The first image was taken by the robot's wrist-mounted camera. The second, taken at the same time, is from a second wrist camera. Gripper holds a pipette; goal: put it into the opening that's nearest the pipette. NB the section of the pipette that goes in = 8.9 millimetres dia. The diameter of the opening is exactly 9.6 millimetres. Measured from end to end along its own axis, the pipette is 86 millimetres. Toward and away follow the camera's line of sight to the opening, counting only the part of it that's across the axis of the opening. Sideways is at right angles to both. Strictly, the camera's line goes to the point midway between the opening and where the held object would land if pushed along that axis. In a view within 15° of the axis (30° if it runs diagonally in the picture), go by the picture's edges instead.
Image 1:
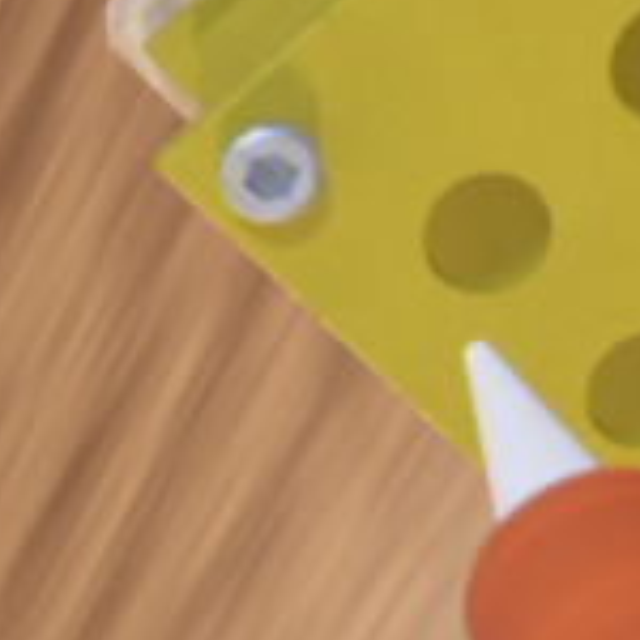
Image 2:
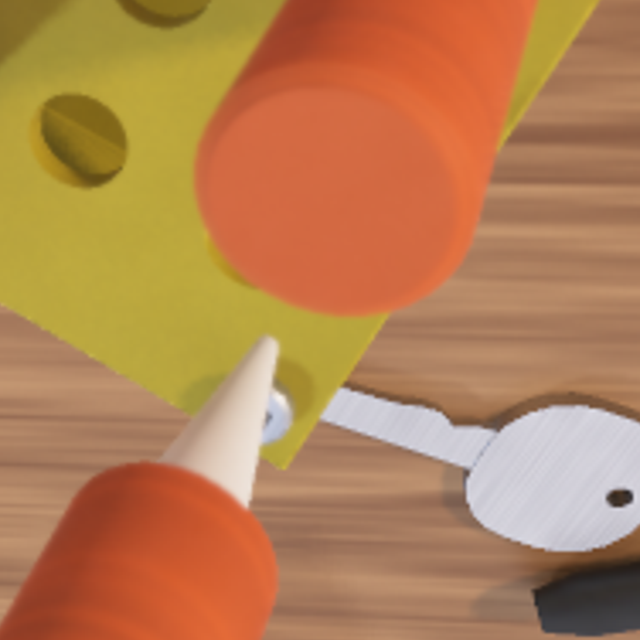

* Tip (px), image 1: (477, 354)
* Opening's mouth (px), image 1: (487, 233)
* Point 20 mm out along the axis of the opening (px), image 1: (540, 339)
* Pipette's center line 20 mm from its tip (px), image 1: (548, 493)
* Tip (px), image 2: (267, 345)
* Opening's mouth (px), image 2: (257, 242)
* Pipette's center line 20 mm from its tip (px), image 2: (208, 471)
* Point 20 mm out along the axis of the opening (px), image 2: (200, 354)
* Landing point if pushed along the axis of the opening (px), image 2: (302, 265)
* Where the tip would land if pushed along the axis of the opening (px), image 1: (445, 277)

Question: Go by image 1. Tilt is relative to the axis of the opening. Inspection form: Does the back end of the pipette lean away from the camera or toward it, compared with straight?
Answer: The back end leans 2.2° away from the camera.

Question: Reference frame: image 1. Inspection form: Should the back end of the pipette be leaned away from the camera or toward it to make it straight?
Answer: The back end should be leaned 2.2° toward the camera.

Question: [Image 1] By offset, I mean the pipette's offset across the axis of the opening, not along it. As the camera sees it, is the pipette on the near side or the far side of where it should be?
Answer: the far side

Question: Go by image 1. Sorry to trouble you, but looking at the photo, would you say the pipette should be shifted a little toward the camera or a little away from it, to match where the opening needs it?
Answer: toward

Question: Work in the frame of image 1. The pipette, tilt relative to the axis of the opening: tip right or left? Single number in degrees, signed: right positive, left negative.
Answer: -1.6

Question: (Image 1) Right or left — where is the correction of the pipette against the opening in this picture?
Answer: Right
